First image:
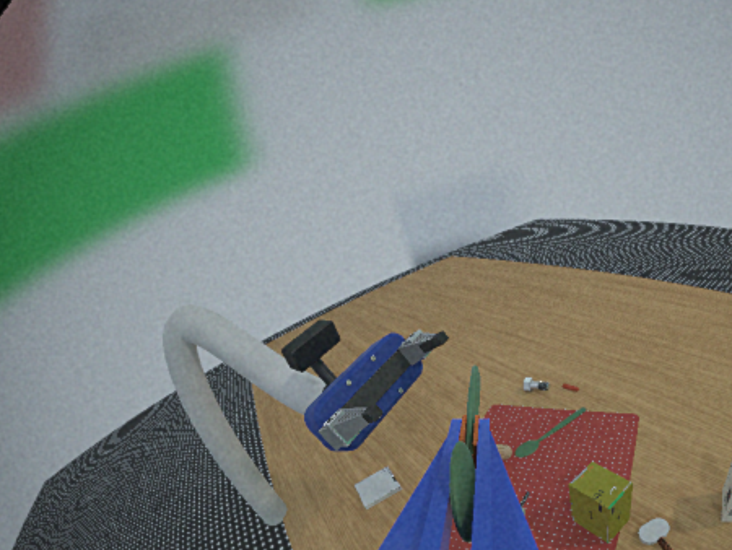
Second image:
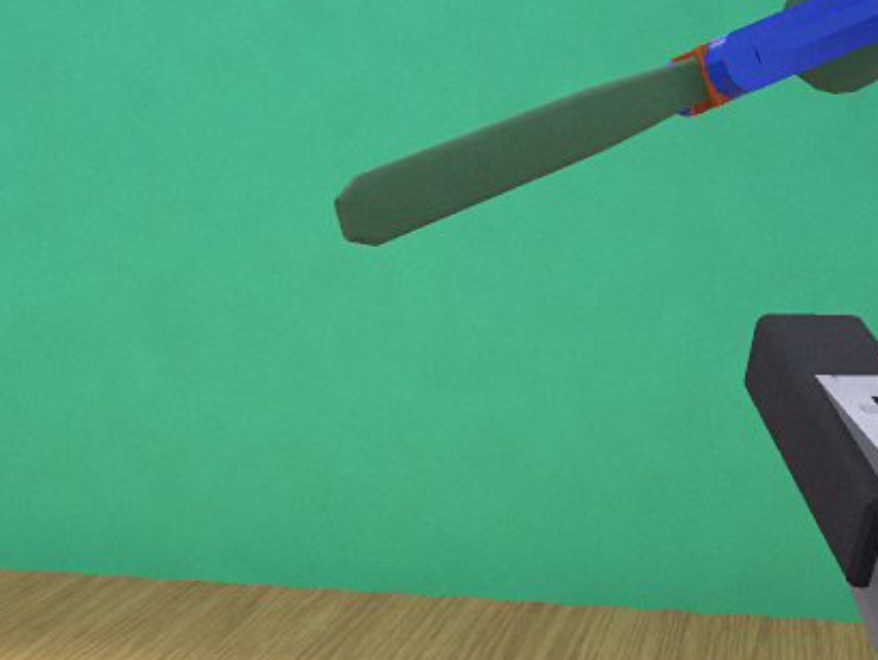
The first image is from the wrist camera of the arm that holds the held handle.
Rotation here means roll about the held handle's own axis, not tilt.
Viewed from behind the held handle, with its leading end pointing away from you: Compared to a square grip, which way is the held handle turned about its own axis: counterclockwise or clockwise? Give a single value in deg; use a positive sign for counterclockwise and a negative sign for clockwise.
13

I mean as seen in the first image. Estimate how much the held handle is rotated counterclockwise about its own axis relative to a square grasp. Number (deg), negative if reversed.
13

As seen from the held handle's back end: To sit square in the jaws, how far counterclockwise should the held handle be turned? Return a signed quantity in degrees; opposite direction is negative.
-13
